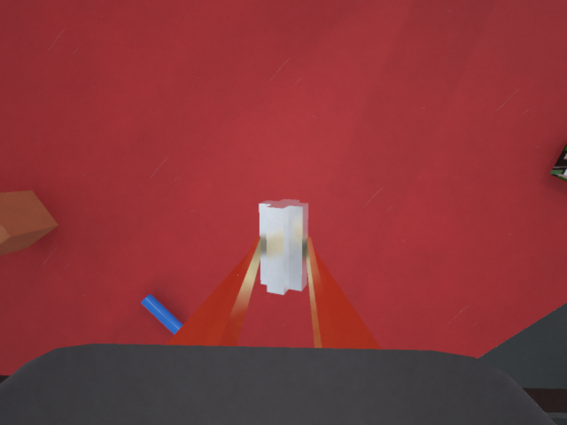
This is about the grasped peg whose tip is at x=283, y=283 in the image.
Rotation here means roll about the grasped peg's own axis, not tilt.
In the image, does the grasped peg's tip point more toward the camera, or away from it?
away
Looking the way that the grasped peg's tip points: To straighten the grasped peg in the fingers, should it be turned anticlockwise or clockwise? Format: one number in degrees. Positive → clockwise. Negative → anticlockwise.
-20
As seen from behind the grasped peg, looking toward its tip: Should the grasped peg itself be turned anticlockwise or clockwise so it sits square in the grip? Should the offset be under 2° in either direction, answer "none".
anticlockwise
